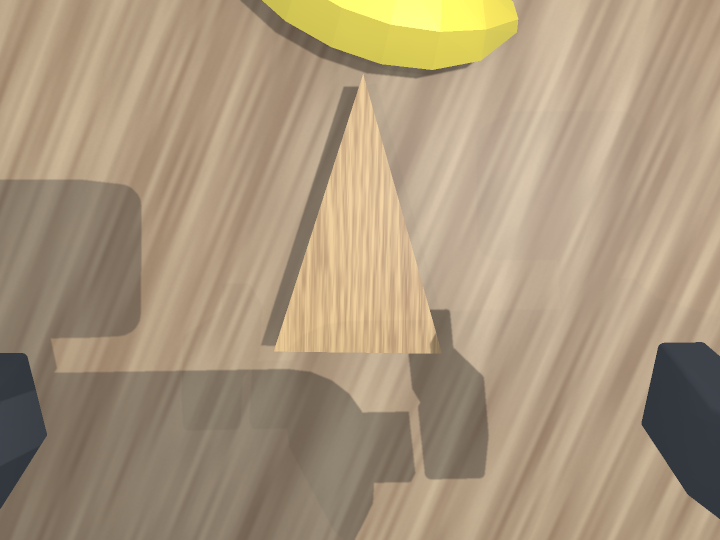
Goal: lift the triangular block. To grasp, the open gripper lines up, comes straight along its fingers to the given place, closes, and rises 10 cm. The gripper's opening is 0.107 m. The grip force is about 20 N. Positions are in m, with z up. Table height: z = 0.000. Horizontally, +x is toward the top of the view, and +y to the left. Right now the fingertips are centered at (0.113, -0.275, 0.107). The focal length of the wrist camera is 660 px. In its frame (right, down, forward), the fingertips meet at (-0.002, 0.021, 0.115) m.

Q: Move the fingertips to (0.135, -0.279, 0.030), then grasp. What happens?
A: The fingers miss it, and close on air.

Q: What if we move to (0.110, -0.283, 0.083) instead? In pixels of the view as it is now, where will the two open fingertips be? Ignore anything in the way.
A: (126, 380) and (634, 372)

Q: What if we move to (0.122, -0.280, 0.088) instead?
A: (103, 324) and (631, 316)

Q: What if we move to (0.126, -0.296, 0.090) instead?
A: (179, 305) and (714, 297)

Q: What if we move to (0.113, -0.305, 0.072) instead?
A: (242, 353) and (709, 346)
